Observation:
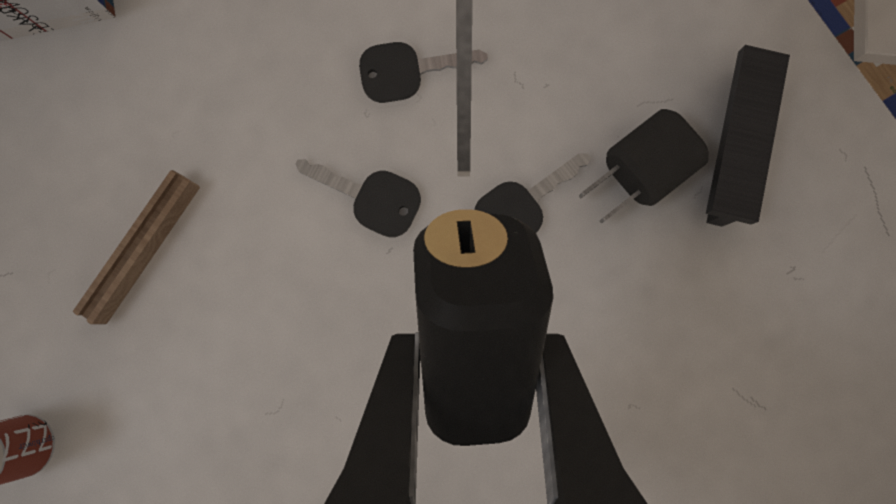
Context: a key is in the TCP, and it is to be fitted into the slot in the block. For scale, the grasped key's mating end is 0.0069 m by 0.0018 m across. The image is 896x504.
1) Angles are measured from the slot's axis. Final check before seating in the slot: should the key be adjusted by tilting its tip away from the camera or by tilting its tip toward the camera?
It should be adjusted by tilting its tip 2° toward the camera.

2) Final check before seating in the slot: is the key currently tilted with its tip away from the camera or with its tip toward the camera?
It is tilted with its tip 2° away from the camera.

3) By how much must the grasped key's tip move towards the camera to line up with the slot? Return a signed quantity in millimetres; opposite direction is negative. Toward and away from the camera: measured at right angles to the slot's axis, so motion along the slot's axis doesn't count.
4

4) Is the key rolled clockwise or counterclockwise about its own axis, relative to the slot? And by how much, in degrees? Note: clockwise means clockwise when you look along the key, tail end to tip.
Clockwise, 6 degrees

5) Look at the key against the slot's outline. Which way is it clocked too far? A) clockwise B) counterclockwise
A

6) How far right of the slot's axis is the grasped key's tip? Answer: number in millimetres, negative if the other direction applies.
0
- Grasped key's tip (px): (463, 172)
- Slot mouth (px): (465, 236)
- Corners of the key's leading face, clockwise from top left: (457, 167), (469, 167), (470, 176), (457, 176)
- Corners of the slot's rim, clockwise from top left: (456, 221), (470, 220), (475, 253), (460, 254)
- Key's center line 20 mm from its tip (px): (464, 44)
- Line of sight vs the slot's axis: 46 degrees
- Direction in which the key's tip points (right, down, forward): [0.02, 0.67, 0.74]
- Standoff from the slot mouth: 10 mm
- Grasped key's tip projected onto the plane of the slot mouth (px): (463, 220)
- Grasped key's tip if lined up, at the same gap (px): (466, 188)
